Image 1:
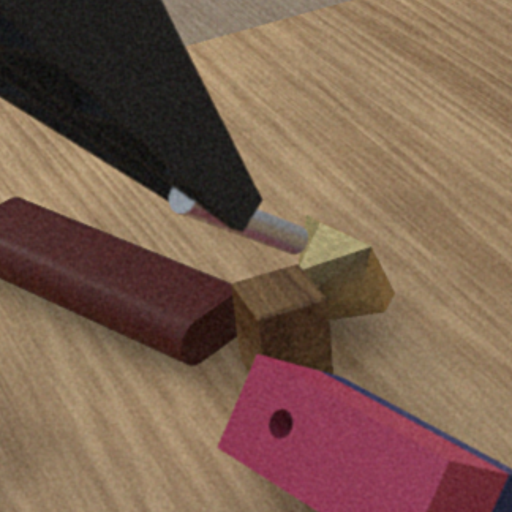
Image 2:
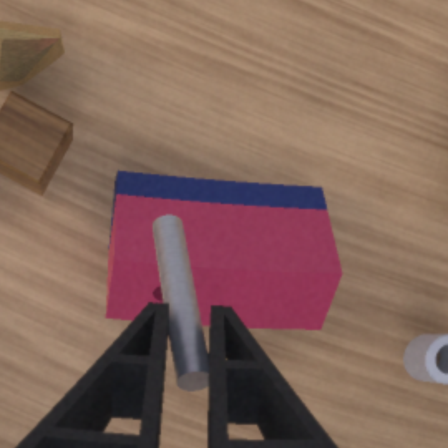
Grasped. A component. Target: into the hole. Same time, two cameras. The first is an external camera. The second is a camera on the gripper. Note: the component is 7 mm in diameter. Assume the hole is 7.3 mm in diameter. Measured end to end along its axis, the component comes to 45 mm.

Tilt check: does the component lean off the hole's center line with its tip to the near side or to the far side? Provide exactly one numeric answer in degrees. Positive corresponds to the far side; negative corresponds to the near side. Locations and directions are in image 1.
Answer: 5.5
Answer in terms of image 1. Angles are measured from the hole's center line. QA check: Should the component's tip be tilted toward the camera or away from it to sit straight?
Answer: The tip should be tilted 5.5° toward the camera.
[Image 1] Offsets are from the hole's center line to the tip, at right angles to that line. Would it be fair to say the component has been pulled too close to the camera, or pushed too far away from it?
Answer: pulled
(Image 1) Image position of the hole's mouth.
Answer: [280, 423]
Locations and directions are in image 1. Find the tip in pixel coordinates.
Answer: [295, 240]
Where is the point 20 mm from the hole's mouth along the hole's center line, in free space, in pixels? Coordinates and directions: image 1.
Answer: [228, 412]
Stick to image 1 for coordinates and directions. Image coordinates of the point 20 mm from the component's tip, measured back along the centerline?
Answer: [247, 221]
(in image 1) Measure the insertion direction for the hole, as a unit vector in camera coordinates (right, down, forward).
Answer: [0.65, 0.19, 0.74]
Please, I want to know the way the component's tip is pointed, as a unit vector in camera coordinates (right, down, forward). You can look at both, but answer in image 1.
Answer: [0.58, 0.17, 0.80]
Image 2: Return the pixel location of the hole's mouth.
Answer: [166, 293]
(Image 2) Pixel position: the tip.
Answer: [167, 225]
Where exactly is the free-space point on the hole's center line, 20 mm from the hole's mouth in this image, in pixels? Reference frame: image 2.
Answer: [167, 350]
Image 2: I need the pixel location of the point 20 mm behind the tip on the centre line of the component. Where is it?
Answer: [178, 289]
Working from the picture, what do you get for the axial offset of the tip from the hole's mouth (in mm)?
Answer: 16 mm
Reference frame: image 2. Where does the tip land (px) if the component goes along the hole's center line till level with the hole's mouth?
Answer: [166, 181]
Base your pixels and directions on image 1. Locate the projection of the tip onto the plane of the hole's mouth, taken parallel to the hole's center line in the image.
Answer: [334, 254]
